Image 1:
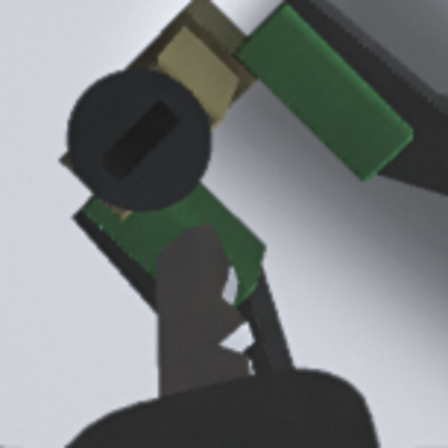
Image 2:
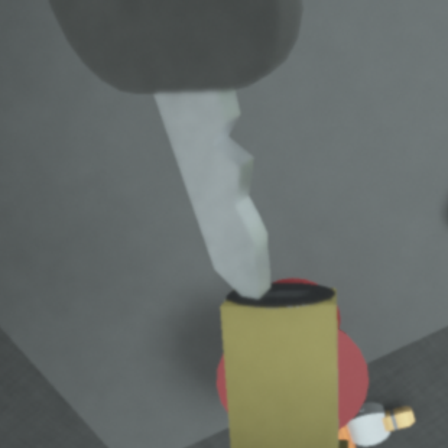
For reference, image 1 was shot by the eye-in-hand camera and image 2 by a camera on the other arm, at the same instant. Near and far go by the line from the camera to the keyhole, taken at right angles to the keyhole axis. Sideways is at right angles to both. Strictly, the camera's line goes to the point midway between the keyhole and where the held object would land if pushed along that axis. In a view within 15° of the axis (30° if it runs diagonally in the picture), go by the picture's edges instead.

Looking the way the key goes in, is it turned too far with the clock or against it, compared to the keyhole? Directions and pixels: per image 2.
With it
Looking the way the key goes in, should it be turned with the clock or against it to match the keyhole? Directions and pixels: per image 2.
Against it
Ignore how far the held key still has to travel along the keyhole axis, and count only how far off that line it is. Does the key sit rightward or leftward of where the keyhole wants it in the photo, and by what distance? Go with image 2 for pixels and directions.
Leftward, 3.0 mm
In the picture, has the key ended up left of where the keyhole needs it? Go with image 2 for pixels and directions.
Yes
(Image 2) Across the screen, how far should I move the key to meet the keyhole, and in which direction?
3.0 mm to the right
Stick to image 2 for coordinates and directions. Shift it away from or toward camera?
Away
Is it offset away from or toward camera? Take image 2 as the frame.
Toward
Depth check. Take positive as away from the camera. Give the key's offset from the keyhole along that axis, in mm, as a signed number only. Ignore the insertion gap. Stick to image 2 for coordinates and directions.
-9.9
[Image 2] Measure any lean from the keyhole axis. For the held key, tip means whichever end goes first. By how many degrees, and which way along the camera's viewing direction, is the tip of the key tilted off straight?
18° away from the camera
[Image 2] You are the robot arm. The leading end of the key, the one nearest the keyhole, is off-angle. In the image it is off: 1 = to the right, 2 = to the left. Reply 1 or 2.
1
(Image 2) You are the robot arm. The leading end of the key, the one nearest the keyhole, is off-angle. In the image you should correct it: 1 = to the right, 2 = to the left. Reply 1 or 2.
2
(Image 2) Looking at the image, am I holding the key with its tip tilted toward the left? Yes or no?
No
